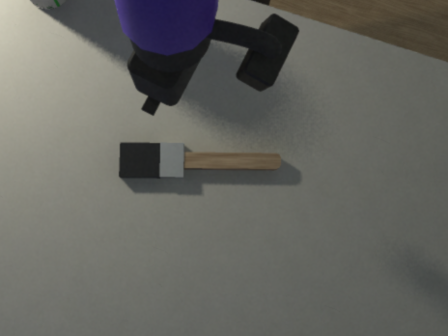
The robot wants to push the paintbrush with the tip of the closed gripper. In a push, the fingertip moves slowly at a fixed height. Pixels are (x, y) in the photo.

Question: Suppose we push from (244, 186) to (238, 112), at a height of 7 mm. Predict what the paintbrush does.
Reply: It slides, and turns counterclockwise by about 40° (seen from above).
